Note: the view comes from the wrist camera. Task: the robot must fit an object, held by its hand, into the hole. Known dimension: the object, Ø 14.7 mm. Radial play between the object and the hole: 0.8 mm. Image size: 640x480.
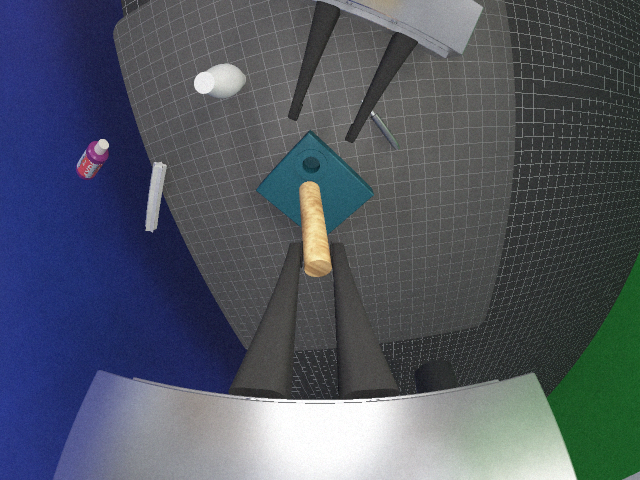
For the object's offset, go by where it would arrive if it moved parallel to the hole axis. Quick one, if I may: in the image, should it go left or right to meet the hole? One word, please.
left
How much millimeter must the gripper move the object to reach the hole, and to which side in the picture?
3 mm to the left
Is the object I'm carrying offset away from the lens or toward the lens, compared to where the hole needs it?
It's offset toward the lens.
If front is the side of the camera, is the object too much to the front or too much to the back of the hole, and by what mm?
Too much to the front, 2 mm.
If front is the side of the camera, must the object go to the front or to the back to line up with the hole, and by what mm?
To the back, 2 mm.
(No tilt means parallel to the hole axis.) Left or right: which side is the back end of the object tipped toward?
Right
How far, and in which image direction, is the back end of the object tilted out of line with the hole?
11.3° to the right
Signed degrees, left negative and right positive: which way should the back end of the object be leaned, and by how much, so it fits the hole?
-11.3°
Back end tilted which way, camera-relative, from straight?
Away from the camera.
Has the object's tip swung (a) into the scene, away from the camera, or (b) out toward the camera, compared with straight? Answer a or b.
b
